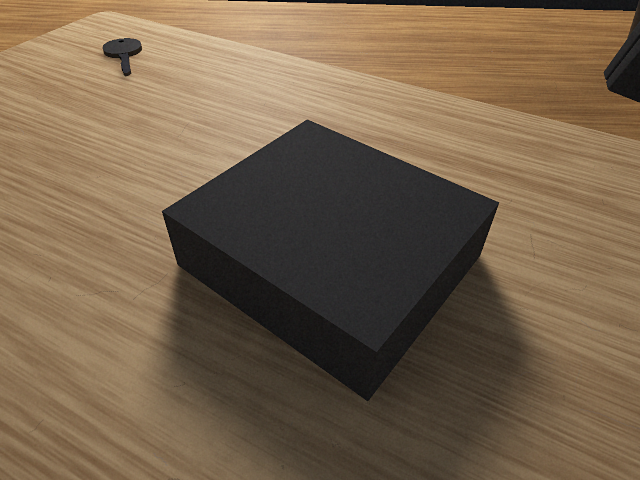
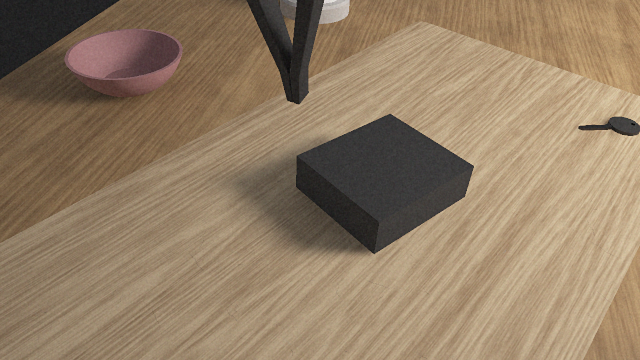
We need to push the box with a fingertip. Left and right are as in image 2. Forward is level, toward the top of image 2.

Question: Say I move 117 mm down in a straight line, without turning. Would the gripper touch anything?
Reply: Yes
